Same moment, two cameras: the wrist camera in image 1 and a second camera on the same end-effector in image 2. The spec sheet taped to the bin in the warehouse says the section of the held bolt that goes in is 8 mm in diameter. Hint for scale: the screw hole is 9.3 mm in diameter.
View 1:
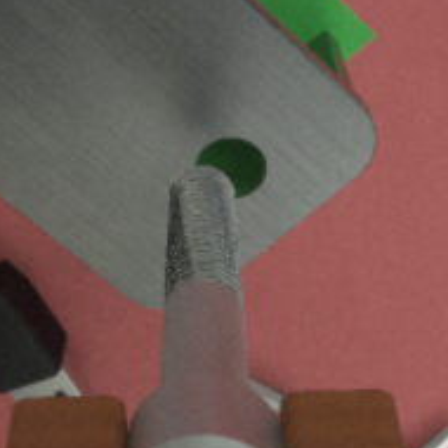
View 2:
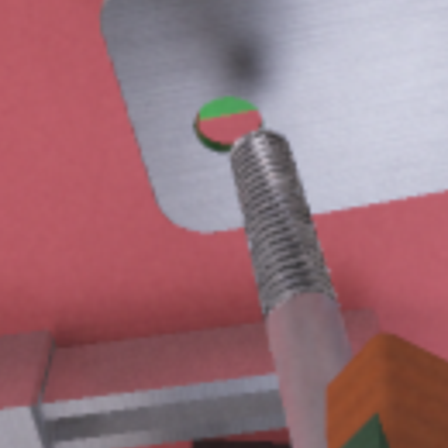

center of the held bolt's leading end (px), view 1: (202, 194)
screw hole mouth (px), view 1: (230, 168)
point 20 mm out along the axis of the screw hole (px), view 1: (238, 270)
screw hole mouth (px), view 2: (228, 125)
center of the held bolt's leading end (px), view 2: (259, 152)
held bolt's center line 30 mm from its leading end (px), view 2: (311, 351)
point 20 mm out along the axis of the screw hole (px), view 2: (229, 228)
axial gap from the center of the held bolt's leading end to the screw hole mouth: 8.6 mm
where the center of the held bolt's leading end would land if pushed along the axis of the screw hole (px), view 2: (257, 112)
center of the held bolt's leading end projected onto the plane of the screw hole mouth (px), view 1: (200, 155)
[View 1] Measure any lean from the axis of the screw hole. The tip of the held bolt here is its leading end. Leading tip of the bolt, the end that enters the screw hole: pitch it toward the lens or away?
Toward the lens
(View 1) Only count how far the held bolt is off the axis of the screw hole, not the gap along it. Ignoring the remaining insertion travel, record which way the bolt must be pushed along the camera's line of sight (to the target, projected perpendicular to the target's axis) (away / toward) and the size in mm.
Away, 2.3 mm
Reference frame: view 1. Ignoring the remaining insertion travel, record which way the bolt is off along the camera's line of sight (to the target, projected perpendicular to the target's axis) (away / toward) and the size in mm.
Toward, 2.3 mm
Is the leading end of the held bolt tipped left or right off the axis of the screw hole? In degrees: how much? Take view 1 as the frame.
0 degrees
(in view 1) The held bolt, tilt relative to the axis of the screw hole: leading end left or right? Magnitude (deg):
0 degrees
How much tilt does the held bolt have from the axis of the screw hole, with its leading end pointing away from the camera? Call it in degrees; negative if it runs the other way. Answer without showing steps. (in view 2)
-4
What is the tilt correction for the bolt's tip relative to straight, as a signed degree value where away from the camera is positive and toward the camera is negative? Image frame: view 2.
+4°
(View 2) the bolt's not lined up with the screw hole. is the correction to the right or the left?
to the left
